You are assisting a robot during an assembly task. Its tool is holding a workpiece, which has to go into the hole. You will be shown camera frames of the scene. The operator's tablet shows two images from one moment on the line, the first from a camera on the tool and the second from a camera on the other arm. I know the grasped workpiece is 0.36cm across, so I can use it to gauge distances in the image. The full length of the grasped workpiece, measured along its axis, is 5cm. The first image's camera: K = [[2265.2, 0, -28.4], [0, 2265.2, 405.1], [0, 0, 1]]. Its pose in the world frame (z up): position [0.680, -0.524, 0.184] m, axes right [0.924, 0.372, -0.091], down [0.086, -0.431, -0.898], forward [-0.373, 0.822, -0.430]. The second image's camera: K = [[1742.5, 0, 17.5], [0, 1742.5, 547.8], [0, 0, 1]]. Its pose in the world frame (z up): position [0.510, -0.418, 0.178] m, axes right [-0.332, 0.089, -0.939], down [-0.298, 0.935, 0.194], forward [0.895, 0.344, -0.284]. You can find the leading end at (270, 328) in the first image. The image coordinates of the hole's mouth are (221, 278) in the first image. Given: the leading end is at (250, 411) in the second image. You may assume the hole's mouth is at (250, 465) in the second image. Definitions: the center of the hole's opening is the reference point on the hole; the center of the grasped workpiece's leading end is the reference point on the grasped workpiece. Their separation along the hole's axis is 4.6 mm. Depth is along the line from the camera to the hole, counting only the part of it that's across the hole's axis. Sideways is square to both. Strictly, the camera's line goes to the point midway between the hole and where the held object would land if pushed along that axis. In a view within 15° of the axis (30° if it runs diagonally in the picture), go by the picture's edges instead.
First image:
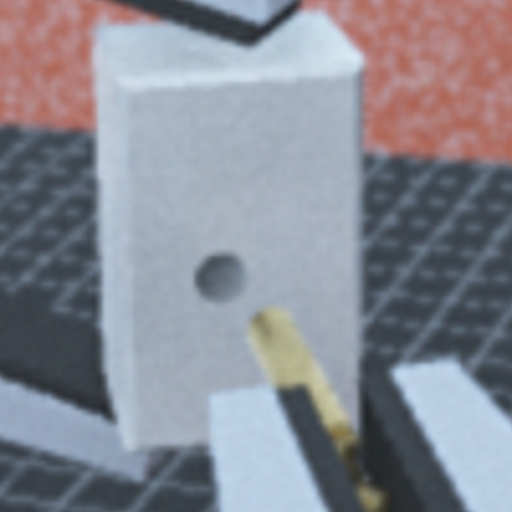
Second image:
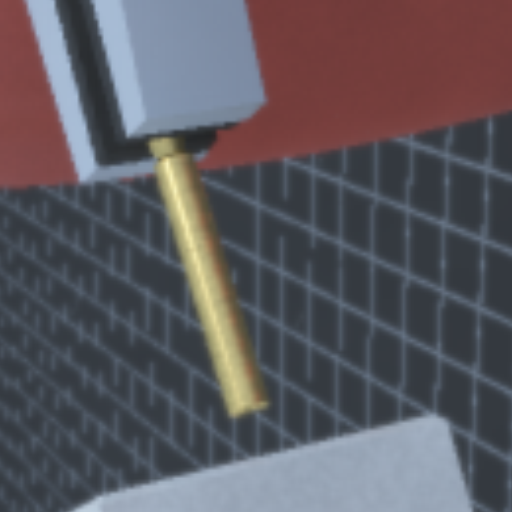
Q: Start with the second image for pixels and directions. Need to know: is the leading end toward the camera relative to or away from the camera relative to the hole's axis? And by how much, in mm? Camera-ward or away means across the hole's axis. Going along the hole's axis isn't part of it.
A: away, 3.6 mm

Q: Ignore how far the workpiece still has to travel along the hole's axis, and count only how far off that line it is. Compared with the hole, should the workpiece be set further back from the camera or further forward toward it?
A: Further forward

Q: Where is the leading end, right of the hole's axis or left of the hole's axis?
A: right

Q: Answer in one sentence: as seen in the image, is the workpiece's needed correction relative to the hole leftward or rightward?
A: Its needed correction is leftward.

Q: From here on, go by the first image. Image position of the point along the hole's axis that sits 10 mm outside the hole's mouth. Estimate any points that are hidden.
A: (243, 326)

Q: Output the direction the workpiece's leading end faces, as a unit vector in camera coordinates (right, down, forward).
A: [-0.05, -0.37, 0.93]

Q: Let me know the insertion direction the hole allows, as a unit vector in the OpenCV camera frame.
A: [-0.05, -0.39, 0.92]

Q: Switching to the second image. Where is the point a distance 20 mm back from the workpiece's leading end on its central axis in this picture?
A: (181, 186)

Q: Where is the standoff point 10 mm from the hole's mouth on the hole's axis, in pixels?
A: (218, 348)

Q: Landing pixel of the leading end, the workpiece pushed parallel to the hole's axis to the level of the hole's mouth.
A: (265, 464)

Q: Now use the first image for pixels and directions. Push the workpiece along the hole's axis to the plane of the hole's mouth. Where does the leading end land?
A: (259, 306)
